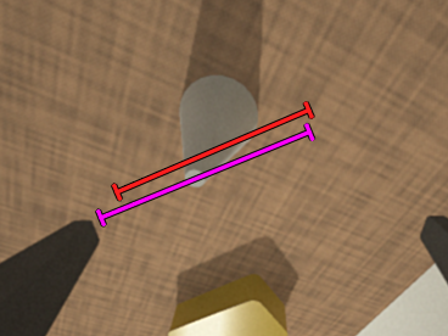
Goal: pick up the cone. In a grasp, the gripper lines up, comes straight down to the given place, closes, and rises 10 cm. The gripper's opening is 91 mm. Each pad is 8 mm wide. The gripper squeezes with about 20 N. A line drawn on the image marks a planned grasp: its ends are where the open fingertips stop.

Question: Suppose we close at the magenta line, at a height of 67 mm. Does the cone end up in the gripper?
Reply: Yes.
